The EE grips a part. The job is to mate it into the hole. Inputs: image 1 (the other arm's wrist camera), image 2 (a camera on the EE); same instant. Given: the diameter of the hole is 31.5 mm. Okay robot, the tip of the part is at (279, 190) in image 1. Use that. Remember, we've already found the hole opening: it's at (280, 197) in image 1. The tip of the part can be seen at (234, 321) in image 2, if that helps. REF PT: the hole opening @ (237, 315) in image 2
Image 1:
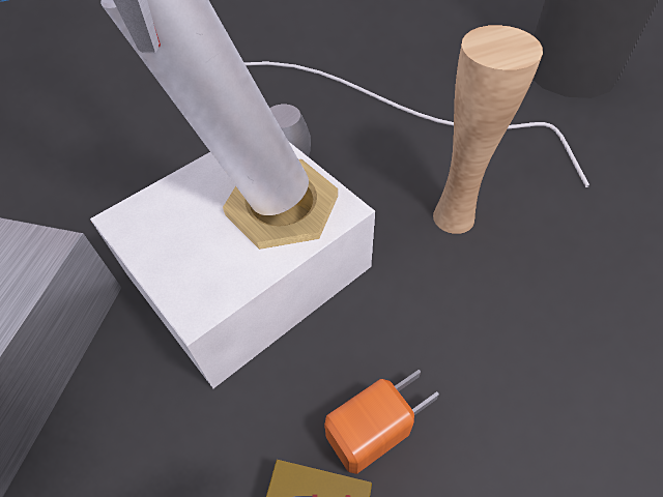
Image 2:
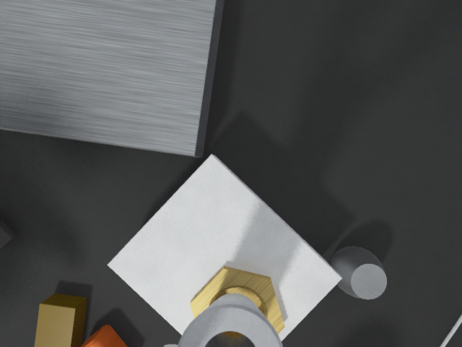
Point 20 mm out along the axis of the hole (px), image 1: (276, 168)
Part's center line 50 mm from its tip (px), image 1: (225, 108)
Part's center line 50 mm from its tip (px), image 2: (232, 335)
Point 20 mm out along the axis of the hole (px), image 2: (237, 332)
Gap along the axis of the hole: 7.7 mm
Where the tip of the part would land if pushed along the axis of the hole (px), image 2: (234, 315)
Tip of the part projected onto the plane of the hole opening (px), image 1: (280, 200)
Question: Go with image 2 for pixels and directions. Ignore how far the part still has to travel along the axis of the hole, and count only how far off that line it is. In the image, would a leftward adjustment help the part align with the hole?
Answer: No
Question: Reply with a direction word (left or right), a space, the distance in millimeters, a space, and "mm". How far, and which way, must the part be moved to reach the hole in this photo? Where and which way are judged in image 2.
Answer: right 2.0 mm
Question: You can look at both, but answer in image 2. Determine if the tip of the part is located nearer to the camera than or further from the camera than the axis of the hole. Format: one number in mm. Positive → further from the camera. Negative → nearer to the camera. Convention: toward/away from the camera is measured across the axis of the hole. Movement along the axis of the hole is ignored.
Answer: 0.2
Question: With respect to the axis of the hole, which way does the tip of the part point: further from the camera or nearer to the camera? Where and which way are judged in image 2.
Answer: Further
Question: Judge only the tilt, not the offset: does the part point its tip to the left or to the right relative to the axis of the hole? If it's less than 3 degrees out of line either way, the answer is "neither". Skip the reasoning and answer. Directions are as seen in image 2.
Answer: neither
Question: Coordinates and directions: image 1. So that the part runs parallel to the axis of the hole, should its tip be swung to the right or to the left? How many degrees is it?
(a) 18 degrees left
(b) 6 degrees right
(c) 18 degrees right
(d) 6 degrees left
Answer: a
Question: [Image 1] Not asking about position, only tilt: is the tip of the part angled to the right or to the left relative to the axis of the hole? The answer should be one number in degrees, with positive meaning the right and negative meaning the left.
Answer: 18
